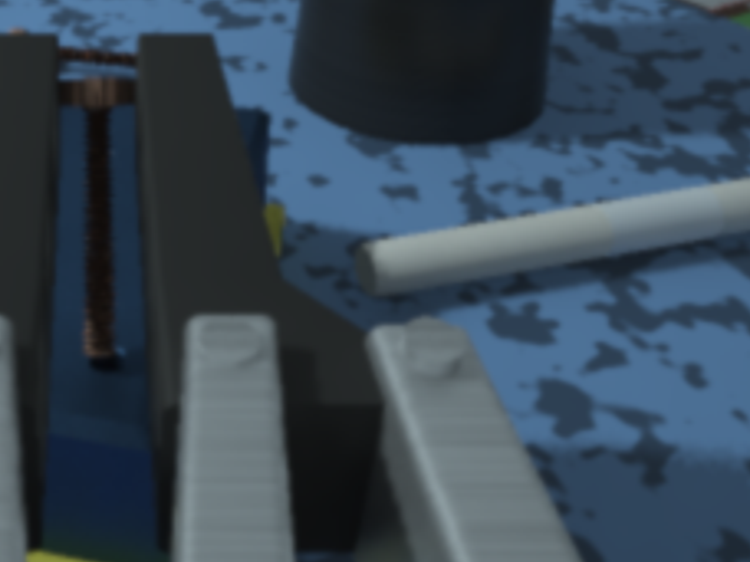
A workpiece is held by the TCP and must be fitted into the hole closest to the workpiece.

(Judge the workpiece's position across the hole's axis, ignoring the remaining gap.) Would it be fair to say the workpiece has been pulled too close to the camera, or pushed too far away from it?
pulled

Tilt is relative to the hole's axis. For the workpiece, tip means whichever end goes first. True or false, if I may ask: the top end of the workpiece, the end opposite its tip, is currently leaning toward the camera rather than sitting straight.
False

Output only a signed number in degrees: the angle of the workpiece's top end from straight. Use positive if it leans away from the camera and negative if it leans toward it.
29

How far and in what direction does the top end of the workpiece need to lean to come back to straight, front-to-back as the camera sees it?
29° toward the camera

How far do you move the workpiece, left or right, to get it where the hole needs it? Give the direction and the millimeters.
1 mm right
